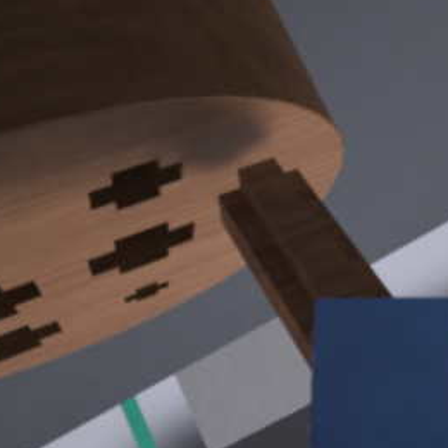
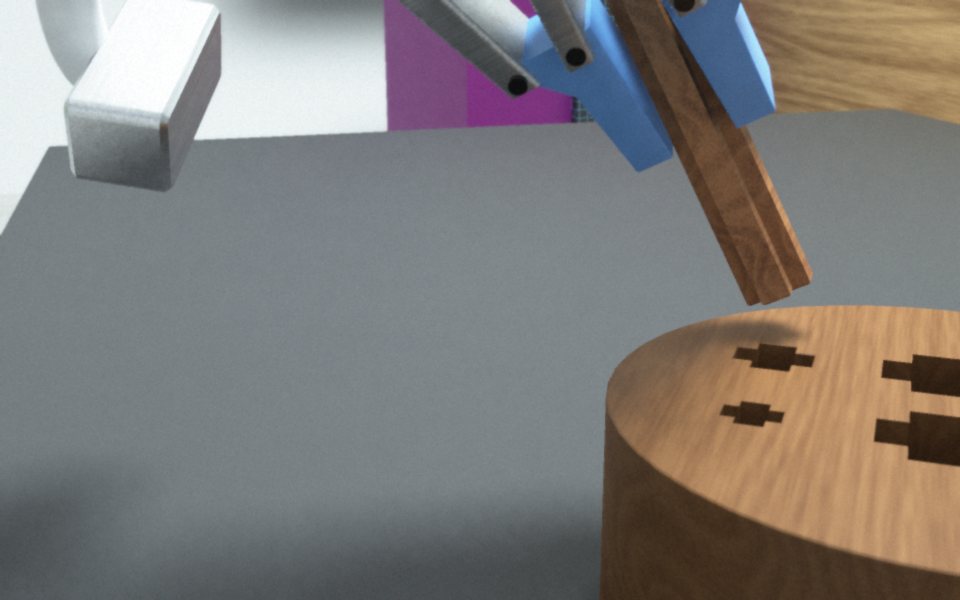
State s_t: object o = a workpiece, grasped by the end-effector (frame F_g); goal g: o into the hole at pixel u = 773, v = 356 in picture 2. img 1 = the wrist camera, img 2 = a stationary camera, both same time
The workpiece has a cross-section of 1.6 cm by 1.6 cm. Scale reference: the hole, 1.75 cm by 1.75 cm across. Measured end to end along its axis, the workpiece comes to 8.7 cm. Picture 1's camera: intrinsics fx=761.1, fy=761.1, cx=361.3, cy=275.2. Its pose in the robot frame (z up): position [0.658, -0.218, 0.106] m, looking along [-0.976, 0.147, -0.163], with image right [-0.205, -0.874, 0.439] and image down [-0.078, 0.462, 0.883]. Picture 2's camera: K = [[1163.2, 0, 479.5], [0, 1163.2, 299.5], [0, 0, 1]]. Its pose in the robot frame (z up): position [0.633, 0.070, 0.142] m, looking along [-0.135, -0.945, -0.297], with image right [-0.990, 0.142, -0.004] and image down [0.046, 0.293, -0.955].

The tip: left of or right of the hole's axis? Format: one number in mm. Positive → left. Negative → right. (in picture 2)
-0.6
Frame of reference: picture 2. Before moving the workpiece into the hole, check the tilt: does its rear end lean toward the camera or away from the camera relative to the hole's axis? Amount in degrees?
Away, 1°
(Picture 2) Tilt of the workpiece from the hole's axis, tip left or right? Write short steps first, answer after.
Tip at (781, 291)
50 mm back along its center line: (694, 103)
If it were straight, that would be at (797, 82)
The difference has a component of 100.9 px left
At about 4.39 px/mm, that's 100.9 / 4.39 = 23.0 mm
Its rear end leans asin(23.0 / 50) = 27° that way, so its tip points right
Answer: Right
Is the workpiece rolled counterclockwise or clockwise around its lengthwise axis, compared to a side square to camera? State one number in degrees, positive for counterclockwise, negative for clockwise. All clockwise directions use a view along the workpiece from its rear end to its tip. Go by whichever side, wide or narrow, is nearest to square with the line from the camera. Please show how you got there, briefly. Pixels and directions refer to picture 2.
Across its tip, its midline runs from (752, 302) to (810, 280)
Square to the camera, that would run from (752, 303) to (810, 278)
So it's rolled about 13° clockwise
Answer: -13
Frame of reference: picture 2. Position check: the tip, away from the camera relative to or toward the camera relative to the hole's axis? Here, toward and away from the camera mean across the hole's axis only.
Away
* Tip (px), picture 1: (258, 194)
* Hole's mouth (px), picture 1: (137, 186)
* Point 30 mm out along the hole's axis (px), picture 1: (203, 333)
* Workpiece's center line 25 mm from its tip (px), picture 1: (317, 282)
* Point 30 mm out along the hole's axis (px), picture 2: (783, 228)
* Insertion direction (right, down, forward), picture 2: [0.00, 0.95, 0.30]
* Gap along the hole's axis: 9.8 mm
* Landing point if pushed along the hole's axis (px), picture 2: (778, 329)
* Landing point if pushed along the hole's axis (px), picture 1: (237, 149)
